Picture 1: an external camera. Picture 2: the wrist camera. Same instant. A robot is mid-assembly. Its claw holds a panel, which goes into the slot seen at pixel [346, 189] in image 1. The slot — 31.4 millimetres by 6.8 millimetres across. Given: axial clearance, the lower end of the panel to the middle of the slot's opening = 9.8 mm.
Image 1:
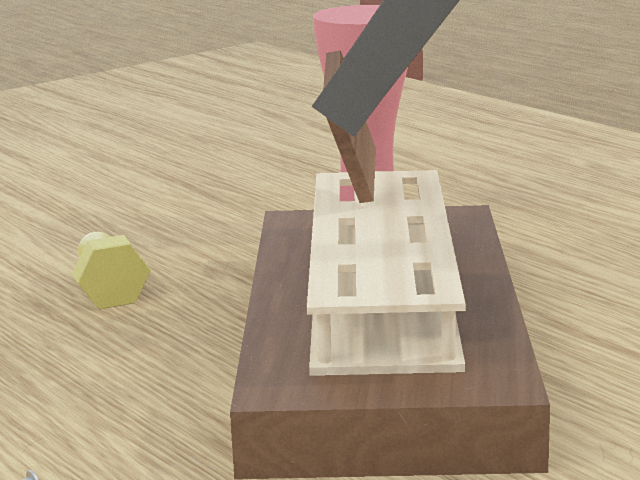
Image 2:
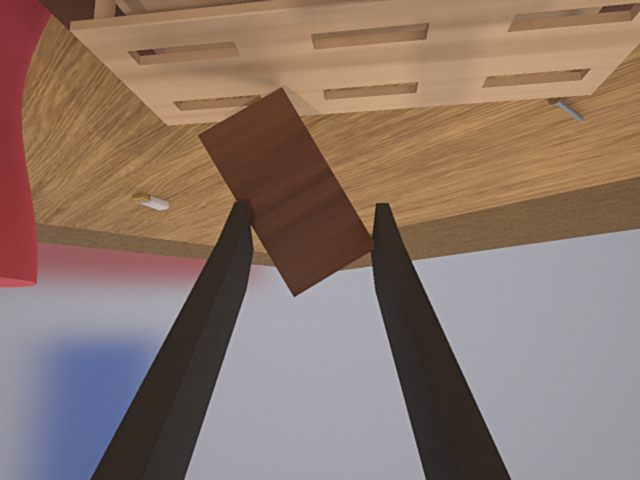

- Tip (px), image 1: (368, 175)
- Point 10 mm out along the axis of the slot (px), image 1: (346, 168)
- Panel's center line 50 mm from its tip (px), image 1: (337, 94)
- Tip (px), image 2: (241, 113)
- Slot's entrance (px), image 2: (218, 103)
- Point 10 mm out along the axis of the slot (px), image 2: (217, 129)
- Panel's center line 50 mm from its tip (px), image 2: (320, 246)
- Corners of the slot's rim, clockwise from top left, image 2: (171, 101), (259, 94), (264, 104), (180, 111)
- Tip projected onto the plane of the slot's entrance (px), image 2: (241, 86)
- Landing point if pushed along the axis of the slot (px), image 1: (368, 197)
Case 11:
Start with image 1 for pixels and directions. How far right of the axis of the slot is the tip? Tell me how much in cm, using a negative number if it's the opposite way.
0.9
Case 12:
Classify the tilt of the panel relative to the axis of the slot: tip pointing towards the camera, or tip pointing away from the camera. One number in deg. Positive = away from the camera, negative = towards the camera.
29
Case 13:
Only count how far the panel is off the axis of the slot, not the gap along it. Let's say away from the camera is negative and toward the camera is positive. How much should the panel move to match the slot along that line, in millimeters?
-11 mm
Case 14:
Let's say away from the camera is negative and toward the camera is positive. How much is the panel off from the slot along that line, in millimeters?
+11 mm
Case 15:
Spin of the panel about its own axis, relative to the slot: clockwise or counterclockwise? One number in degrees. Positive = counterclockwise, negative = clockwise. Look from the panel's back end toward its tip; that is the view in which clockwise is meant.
-7
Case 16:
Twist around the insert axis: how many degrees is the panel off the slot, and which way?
7°, clockwise
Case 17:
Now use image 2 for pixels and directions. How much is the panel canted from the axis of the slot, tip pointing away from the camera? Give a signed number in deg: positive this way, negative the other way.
-4
